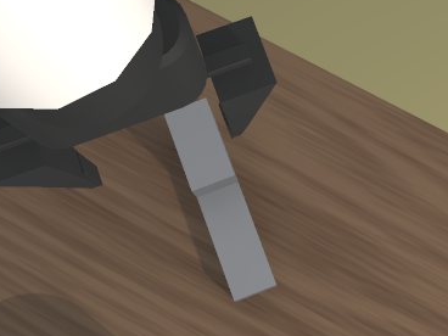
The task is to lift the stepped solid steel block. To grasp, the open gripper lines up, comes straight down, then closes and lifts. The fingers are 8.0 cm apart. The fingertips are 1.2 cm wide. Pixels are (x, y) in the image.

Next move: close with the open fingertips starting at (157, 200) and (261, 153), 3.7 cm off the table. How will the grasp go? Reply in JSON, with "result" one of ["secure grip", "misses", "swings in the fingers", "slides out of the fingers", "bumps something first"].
{"result": "secure grip"}
